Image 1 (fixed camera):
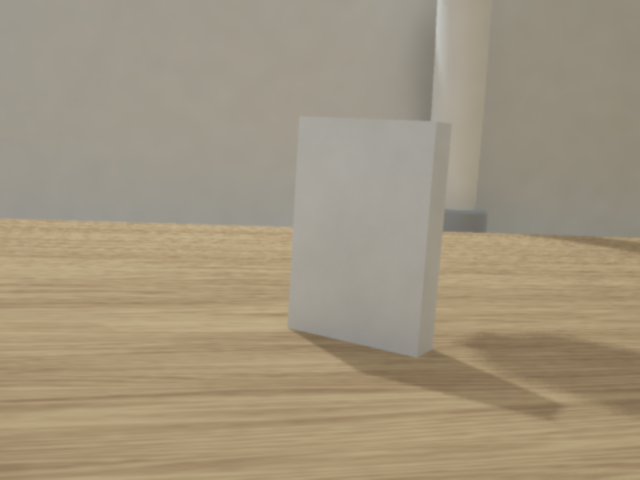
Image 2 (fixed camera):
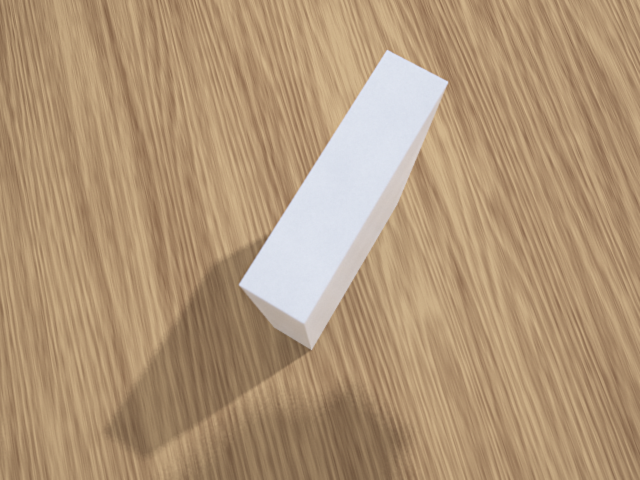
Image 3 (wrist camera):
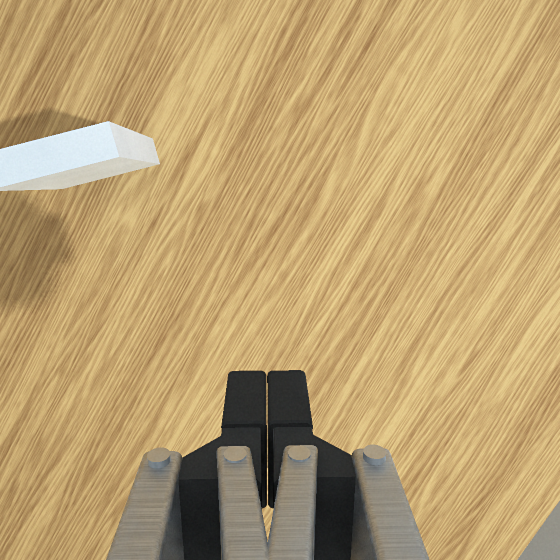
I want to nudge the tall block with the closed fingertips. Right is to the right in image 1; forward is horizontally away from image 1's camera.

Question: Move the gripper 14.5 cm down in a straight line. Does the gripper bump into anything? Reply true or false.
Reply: false
